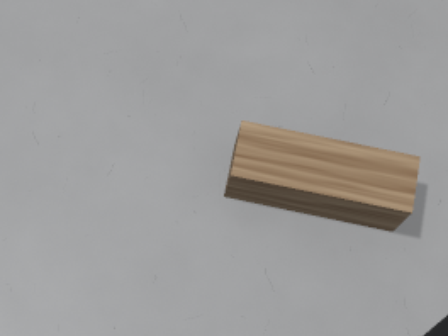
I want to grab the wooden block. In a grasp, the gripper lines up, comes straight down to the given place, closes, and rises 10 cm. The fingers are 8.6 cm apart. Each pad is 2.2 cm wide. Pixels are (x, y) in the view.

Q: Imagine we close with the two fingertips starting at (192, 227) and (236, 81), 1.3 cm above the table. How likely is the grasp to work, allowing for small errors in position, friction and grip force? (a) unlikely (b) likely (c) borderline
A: c
